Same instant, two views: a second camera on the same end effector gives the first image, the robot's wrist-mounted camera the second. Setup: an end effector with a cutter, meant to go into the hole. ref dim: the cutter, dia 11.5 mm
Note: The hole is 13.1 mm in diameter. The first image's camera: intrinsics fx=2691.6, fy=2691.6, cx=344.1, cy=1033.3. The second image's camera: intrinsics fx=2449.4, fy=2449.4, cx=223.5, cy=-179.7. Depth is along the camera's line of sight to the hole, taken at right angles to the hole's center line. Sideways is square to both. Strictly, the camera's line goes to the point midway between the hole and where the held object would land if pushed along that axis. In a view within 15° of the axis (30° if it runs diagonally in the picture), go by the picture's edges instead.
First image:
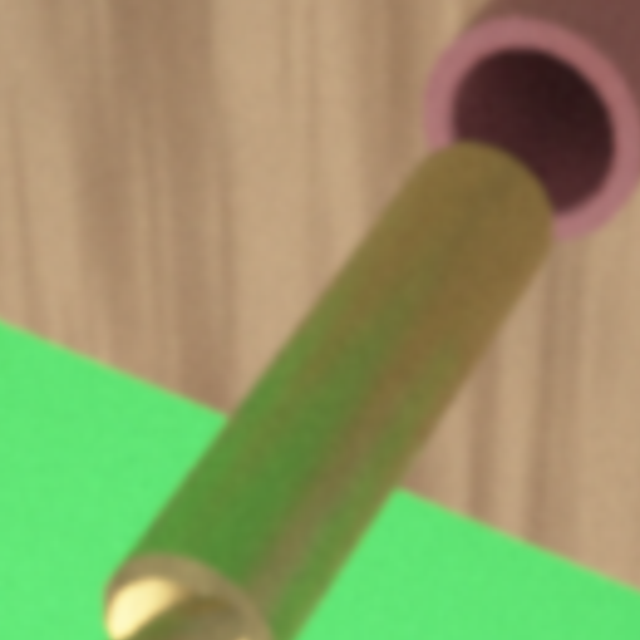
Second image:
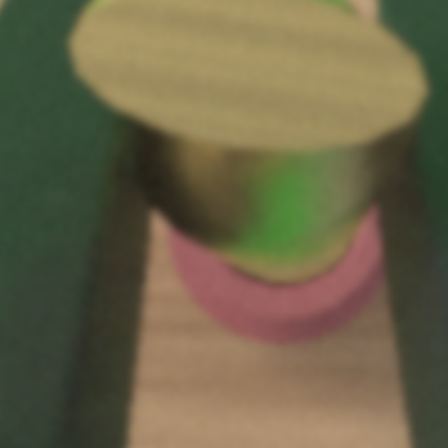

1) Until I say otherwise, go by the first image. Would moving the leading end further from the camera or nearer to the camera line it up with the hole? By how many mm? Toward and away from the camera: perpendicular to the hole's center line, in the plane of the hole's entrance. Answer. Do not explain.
0 mm

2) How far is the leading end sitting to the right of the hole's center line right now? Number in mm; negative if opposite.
1

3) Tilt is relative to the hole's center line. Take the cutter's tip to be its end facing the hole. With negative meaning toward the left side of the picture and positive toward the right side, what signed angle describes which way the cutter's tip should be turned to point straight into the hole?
+1.7°
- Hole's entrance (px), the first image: (531,133)
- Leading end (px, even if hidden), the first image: (484,210)
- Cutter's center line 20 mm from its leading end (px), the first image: (379,359)
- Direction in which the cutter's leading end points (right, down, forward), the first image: [0.38, -0.69, 0.61]
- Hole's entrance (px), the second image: (284,206)
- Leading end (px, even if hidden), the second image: (285,208)
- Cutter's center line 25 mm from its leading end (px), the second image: (281,193)
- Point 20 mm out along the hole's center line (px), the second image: (286,189)
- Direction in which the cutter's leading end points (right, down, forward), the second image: [0.04, 0.19, 0.98]
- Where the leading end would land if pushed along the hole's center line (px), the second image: (284,217)
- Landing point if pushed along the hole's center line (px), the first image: (542,135)
